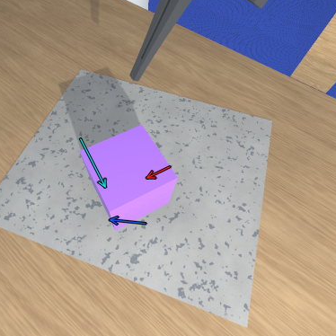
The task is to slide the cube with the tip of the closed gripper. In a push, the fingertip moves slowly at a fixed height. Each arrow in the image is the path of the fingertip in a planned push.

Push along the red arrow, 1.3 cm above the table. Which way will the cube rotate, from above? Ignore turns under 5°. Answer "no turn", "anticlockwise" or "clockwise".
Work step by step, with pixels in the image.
The push goes from (169, 166) to (147, 177).
In the image, it goes mostly left.
The center of mass is at (128, 179). Projected to the push's height, it's at (128, 186).
The push's line passes through the center of mass.
Pushing left, through the center of mass, slides it with almost no turn.
Answer: no turn
